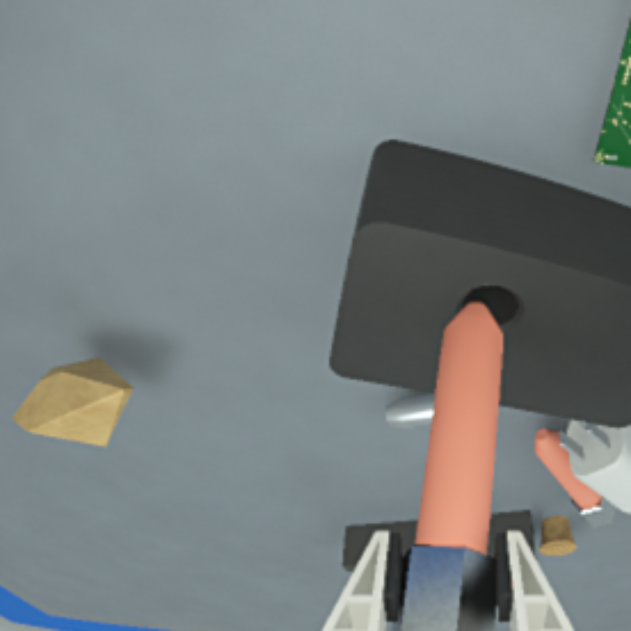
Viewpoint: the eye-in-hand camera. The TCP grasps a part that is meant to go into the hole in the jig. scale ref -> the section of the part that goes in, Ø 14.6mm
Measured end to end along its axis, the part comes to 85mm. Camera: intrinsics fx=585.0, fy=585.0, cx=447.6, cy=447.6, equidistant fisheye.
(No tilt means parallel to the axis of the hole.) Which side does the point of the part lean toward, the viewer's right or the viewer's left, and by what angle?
The viewer's right, 7°

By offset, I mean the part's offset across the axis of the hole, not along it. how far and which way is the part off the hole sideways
3.5 mm left

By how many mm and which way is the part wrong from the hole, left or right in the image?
3.5 mm left

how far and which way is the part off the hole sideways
3.5 mm left

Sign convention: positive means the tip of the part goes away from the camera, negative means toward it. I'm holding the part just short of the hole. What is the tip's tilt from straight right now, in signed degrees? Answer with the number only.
-6

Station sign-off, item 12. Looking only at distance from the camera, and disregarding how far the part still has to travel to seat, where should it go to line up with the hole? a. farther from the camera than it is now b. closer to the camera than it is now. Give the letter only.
a
